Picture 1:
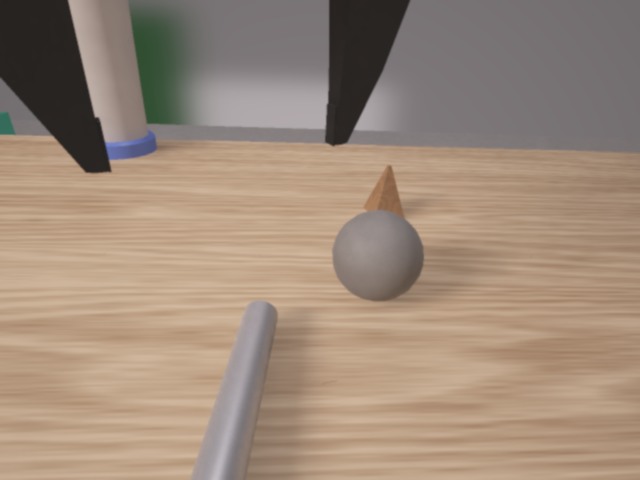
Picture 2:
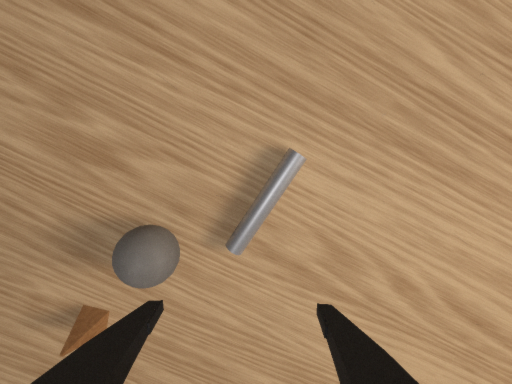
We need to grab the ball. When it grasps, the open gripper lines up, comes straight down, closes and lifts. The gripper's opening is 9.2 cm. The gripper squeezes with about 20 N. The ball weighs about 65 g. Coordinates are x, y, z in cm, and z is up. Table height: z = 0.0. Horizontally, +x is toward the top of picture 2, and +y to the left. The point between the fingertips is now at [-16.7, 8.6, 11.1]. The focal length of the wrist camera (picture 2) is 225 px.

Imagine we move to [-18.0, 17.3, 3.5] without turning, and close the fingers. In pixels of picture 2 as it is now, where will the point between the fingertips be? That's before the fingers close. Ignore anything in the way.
[154, 259]

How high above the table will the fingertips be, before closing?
3.5 cm

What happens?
It's held firmly, and lifts cleanly.

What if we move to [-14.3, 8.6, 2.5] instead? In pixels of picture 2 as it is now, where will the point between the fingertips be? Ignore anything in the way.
[247, 218]

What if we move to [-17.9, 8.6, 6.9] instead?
[244, 280]

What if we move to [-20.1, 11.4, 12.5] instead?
[191, 372]

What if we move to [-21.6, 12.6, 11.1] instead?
[180, 370]
